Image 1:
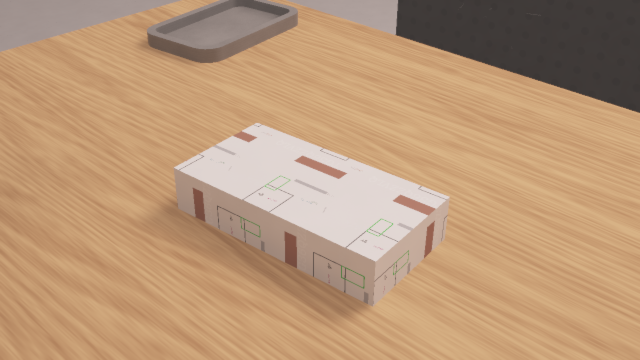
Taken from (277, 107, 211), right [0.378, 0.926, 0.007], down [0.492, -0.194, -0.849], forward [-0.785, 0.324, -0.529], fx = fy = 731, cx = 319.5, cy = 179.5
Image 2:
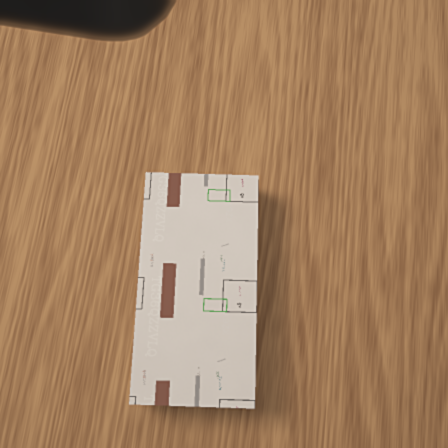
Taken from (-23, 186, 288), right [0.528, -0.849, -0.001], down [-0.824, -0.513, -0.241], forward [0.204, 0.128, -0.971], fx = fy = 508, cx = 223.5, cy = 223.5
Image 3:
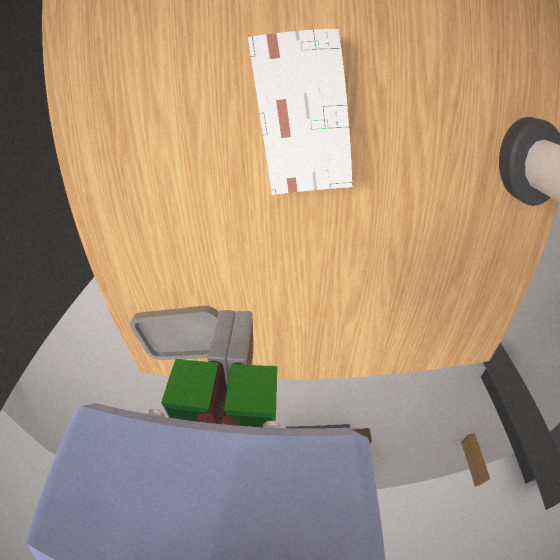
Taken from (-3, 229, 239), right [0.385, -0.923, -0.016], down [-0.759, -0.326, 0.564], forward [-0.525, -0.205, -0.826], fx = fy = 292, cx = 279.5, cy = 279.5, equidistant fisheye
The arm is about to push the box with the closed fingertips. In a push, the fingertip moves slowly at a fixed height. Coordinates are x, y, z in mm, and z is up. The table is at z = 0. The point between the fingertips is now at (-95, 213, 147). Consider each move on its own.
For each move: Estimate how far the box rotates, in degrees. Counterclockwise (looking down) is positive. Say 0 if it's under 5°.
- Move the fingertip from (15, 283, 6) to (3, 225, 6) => -10
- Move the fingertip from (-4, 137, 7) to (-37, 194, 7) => -26
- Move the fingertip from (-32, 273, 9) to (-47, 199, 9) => 24
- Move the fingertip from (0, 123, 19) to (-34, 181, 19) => -16
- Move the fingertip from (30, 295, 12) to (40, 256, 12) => -15
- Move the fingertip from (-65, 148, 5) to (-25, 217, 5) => -15
